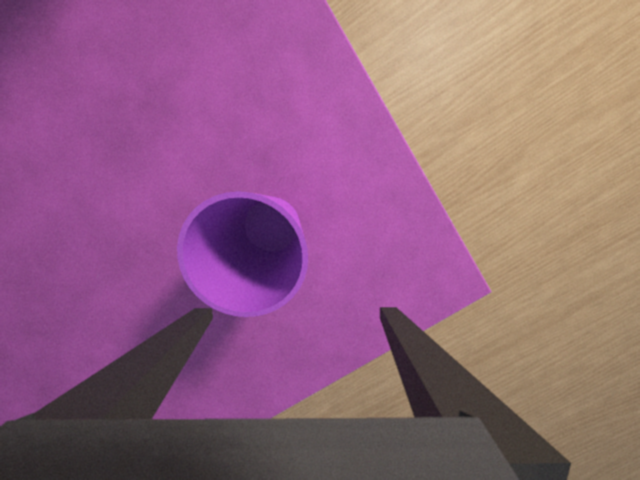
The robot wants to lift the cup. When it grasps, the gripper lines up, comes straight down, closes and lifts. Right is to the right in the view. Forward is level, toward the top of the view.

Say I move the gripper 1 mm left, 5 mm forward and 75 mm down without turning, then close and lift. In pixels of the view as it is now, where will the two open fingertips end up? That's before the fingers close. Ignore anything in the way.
[250, 252] and [354, 251]

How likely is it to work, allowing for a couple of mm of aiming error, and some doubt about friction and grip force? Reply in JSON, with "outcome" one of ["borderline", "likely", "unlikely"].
{"outcome": "likely"}

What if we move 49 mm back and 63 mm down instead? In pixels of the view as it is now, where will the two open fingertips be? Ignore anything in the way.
[253, 333] and [356, 332]

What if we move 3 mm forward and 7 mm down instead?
[217, 299] and [376, 298]
